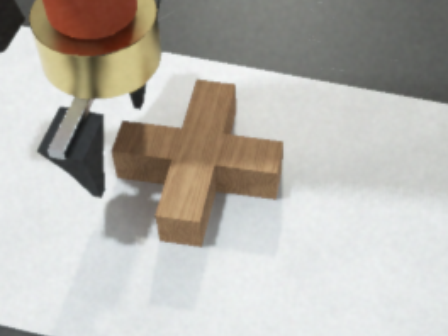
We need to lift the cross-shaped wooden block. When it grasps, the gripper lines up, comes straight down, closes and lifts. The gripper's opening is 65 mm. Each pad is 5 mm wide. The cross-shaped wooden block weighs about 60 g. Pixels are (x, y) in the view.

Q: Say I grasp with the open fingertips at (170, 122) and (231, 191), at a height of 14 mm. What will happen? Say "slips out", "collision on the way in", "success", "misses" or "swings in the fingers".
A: success
